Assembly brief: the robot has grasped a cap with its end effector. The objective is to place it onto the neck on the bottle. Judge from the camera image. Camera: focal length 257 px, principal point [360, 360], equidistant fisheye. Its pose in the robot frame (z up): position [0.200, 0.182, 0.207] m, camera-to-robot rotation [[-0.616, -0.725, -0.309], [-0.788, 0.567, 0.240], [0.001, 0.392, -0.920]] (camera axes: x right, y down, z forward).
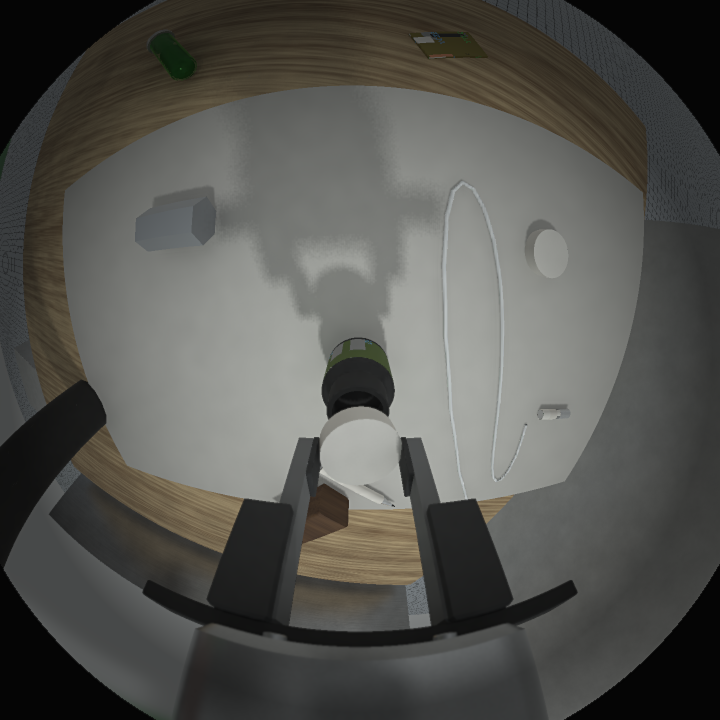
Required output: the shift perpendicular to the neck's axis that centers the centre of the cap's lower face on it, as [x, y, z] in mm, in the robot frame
[3.6, -2.7, 0.0]

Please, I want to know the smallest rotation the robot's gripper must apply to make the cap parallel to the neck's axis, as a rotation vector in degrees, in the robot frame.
[-11, 0, 0]

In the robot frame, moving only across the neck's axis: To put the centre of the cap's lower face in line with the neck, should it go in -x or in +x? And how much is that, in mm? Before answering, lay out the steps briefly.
Move right ≈ -0.2 mm, along [-0.62, -0.78, 0.00]
Move away from the camera ≈ -4.5 mm, along [-0.78, 0.62, 0.00]
x: -0.2 × -0.62 + -4.5 × -0.78 = 3.6 mm
Answer: +x, 3.6 mm

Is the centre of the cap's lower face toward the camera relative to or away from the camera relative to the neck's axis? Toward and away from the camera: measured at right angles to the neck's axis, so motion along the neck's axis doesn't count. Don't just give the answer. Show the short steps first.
Leading end at [358, 440], neck at [357, 413]
Gap along the axis ≈ 16.9 mm
Pushed straight on, it lands at [358, 420]
Its miss has a component of 6.8 px away from the camera
Scale that way ≈ 1.5 px/mm
Offset = 6.8 / 1.5 = 4.5 mm
Answer: Away

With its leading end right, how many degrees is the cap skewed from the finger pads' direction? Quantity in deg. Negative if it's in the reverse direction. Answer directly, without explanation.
-9

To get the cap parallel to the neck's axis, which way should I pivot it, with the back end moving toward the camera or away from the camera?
Away

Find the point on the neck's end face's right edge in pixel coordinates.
[388, 413]

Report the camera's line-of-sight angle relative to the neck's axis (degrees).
35°

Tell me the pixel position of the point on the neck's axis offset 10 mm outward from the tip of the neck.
[357, 424]
